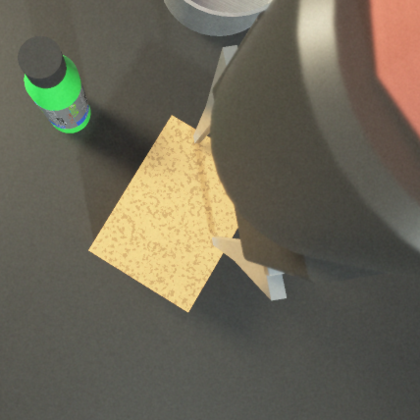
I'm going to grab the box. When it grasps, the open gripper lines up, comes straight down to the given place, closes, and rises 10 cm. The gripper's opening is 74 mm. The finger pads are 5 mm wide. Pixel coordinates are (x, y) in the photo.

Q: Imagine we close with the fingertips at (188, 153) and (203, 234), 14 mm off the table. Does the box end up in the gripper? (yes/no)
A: no
